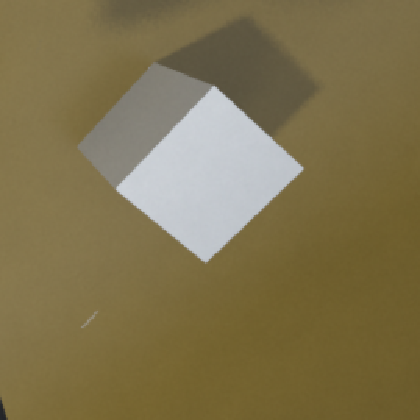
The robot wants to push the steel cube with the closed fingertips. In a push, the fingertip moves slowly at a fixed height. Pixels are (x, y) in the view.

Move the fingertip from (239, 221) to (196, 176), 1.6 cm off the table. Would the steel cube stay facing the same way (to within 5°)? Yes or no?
Yes
